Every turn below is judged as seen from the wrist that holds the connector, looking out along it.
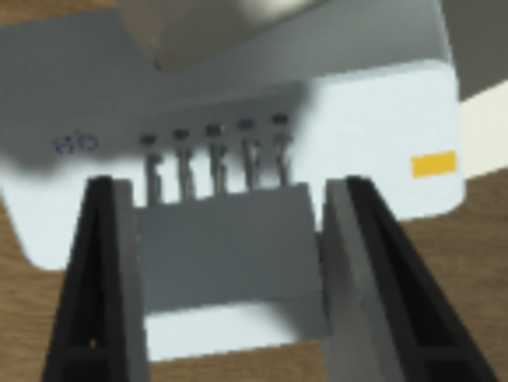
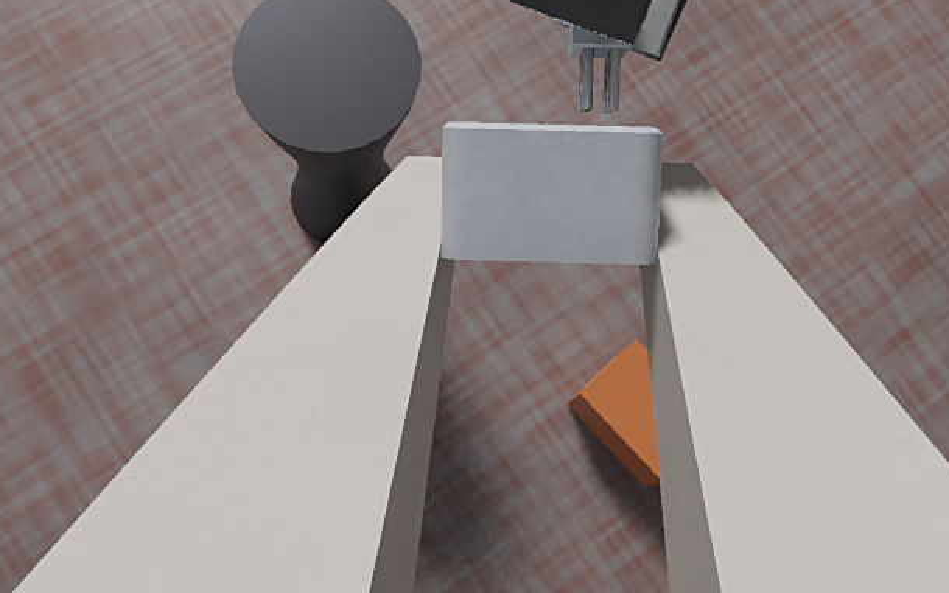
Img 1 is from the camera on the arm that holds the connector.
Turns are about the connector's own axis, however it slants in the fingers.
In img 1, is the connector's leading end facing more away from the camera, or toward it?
away
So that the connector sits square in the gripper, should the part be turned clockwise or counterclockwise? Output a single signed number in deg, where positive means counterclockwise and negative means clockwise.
-14
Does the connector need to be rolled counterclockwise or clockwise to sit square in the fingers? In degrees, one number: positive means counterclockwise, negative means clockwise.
-14
